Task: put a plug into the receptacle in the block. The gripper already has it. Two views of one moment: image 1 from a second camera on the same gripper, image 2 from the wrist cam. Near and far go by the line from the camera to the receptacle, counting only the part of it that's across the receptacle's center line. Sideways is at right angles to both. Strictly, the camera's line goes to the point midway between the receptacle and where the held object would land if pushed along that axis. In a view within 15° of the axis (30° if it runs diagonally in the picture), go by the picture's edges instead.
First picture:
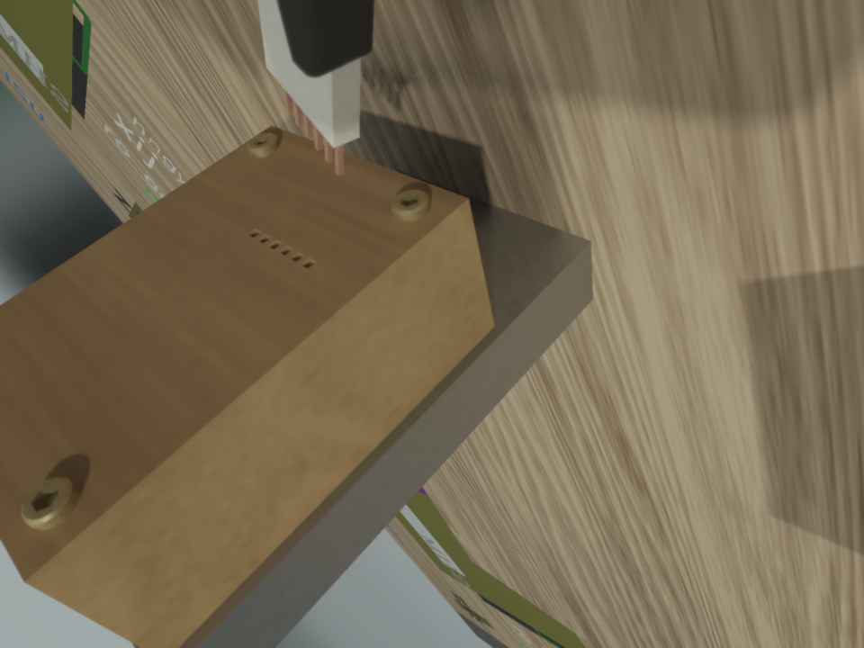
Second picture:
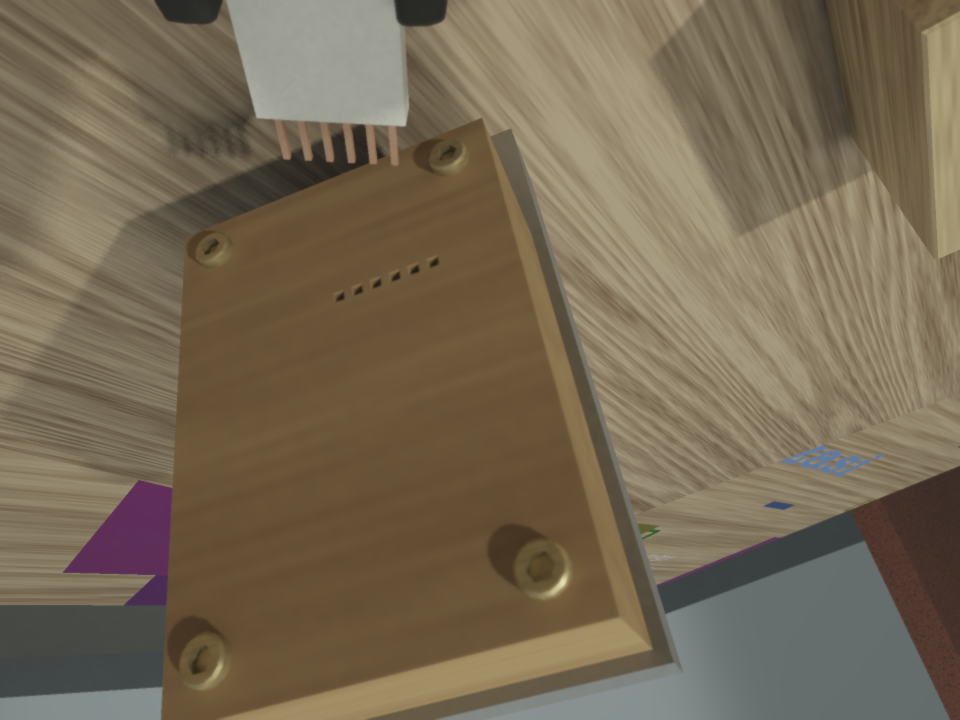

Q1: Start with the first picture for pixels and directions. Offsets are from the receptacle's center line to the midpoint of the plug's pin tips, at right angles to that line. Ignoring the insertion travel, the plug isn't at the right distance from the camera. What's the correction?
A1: Bring it closer to the camera.
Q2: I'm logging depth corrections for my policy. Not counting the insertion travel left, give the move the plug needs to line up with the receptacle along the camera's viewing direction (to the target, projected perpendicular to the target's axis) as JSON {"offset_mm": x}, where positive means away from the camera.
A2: {"offset_mm": -4.2}
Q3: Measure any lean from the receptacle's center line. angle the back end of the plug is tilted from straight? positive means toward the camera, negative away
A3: +18°
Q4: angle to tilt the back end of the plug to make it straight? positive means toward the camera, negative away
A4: -18°
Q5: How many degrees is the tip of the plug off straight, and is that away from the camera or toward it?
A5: 18°, away from the camera
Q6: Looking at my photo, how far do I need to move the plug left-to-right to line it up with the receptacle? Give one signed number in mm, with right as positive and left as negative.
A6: -9.8 mm
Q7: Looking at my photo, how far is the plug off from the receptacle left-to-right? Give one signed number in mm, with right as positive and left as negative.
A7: +9.8 mm
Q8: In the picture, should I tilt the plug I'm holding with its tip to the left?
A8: No
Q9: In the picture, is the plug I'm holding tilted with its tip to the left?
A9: Yes
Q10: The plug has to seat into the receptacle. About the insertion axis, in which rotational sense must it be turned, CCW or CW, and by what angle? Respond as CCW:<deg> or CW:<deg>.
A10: CCW:12
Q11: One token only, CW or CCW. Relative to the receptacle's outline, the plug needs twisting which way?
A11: CCW
